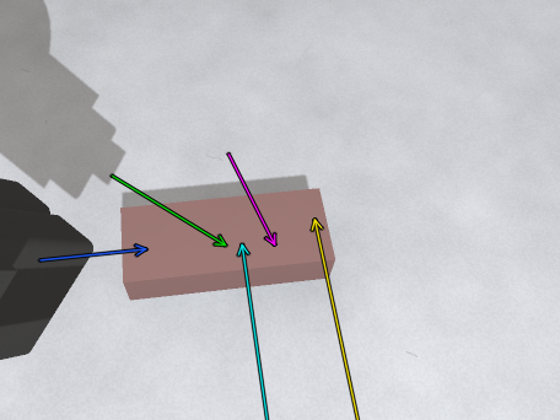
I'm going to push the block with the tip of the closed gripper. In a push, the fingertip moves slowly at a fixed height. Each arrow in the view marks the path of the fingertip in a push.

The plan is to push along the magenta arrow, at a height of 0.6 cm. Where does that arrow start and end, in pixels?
From [228, 153] to [274, 244]

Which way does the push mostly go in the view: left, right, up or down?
down

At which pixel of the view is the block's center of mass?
[226, 243]

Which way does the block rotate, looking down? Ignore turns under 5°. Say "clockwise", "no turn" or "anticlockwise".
clockwise
